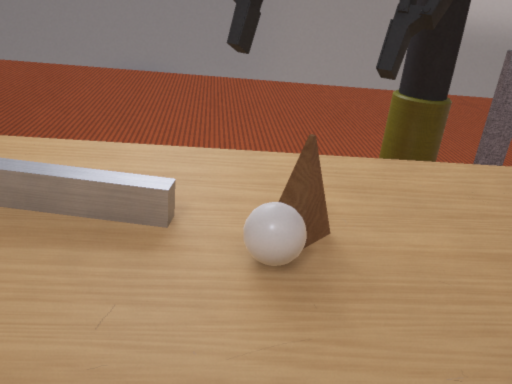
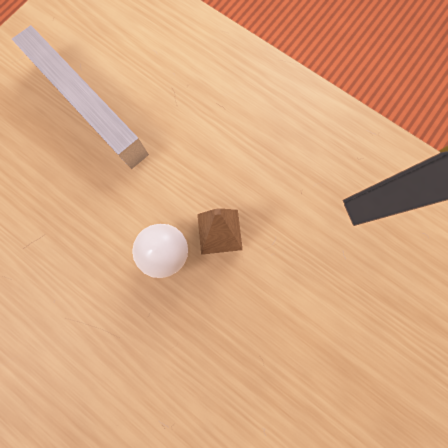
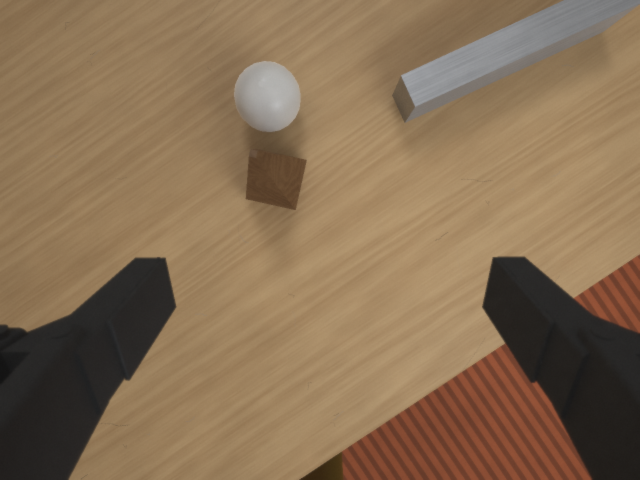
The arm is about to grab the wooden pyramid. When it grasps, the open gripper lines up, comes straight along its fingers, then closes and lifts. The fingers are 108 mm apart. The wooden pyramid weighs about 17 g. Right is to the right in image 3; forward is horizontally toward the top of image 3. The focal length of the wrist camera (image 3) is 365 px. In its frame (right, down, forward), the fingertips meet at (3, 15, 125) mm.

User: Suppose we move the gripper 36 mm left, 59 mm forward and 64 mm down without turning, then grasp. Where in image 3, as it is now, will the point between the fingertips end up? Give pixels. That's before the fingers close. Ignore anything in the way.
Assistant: (258, 154)

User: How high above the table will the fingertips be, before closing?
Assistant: 45 mm

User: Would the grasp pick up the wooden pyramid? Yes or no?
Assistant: Yes

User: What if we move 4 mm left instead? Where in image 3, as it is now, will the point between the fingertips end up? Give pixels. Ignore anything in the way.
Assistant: (315, 281)

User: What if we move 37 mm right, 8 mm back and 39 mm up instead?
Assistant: (483, 336)

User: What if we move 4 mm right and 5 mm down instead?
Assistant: (338, 281)

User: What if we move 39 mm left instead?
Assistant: (213, 282)
